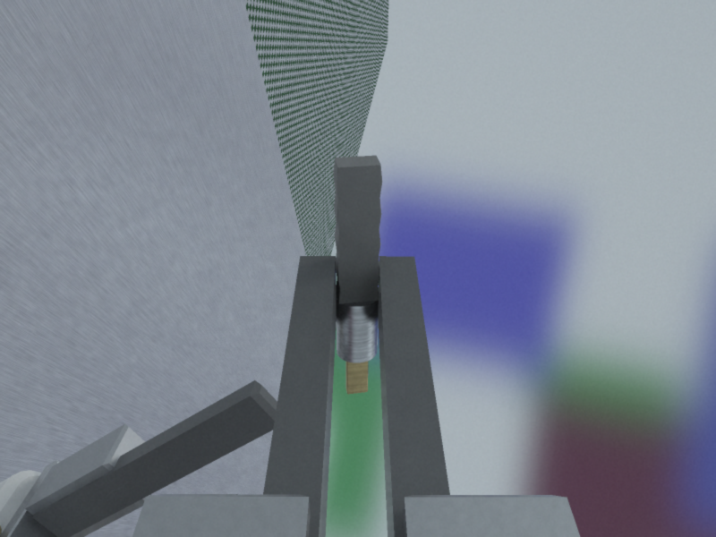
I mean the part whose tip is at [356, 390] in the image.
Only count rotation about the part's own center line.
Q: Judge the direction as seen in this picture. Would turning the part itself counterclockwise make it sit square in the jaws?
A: No

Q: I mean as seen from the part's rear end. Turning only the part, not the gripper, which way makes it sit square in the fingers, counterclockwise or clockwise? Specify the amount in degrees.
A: Clockwise, 9 degrees

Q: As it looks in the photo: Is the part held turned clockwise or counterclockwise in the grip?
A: Counterclockwise

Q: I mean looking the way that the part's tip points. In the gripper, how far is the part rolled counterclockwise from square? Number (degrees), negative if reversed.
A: 9
